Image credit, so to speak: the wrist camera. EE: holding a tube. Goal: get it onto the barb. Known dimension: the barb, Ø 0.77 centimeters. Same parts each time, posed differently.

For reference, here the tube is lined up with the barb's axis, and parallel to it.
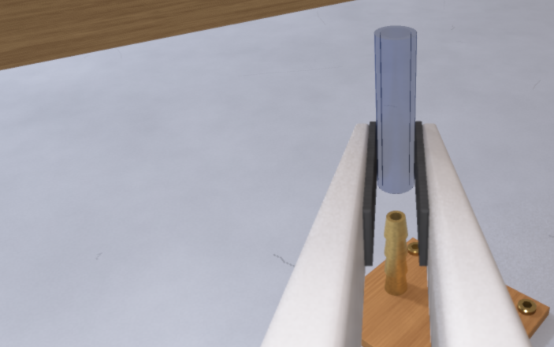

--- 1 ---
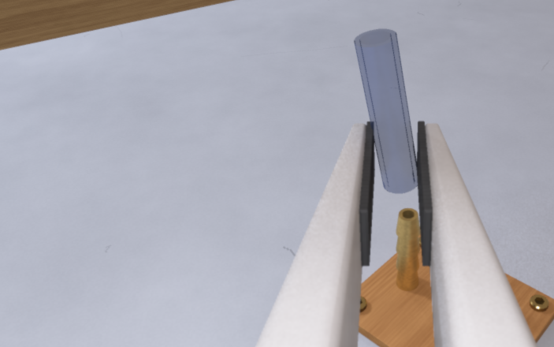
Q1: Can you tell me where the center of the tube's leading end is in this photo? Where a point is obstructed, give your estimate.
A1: (401, 182)

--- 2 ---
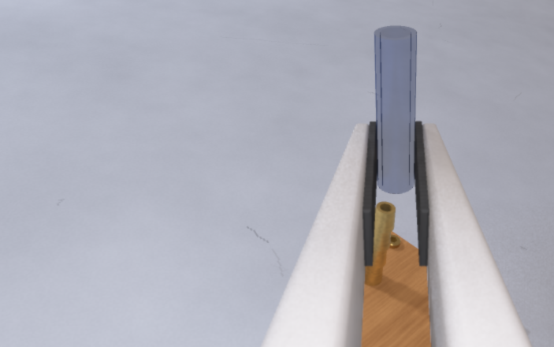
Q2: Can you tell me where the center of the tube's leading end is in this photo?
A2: (395, 183)

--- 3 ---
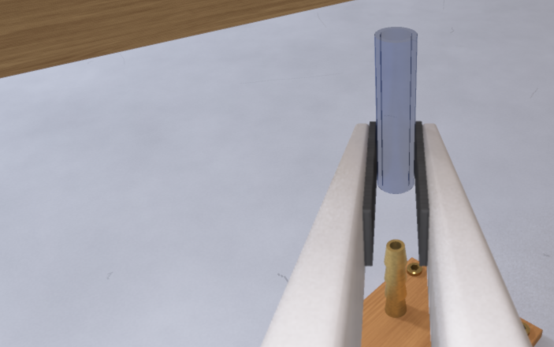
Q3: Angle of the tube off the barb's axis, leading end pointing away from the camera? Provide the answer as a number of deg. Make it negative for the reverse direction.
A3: 0
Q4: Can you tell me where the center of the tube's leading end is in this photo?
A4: (395, 183)
